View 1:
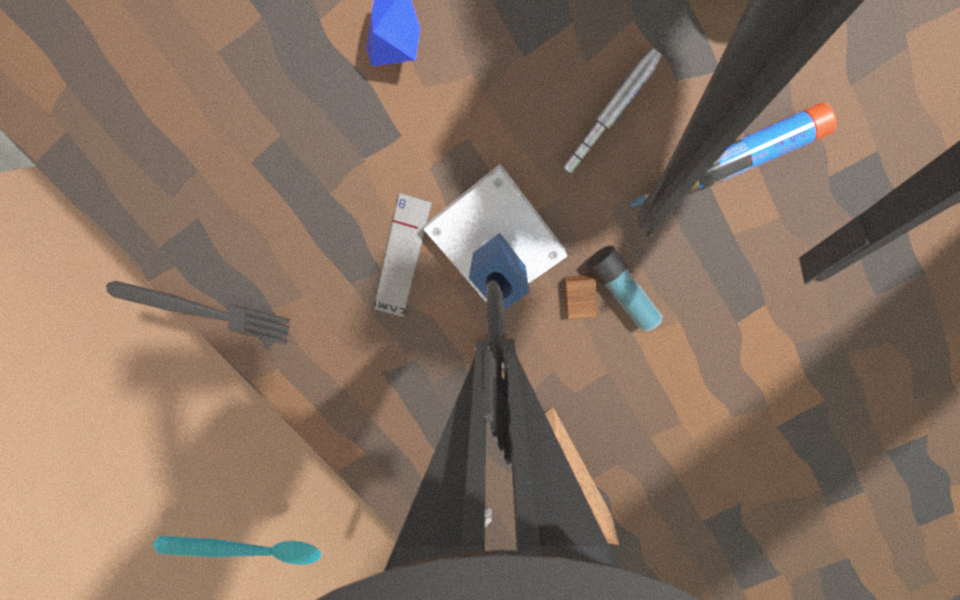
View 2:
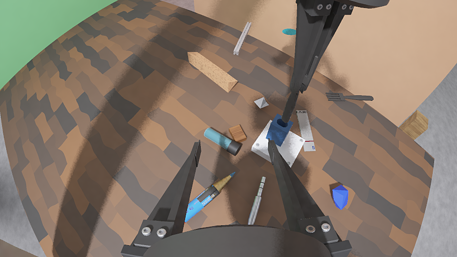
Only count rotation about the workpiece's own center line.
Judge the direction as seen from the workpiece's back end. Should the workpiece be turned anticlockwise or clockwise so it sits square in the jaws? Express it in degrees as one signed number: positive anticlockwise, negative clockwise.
-20.1
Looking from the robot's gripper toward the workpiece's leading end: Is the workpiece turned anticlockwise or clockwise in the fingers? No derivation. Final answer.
anticlockwise
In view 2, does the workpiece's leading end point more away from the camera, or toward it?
away
